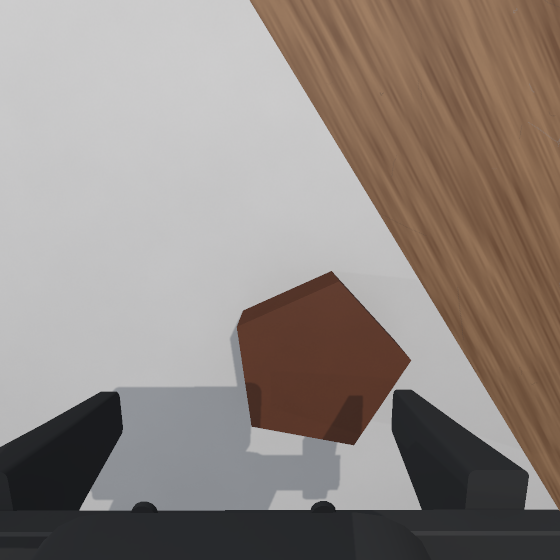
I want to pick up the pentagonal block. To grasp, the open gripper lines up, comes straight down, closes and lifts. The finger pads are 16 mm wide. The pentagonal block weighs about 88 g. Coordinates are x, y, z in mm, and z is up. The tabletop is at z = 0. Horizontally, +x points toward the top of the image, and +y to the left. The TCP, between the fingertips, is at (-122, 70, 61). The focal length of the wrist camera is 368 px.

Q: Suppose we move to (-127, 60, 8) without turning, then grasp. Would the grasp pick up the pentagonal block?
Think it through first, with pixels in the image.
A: Open fingertips: (188, 361) and (379, 360)
Their height above the table: 8 mm
Way in: a finger hits the pentagonal block at (390, 389).
Answer: No.
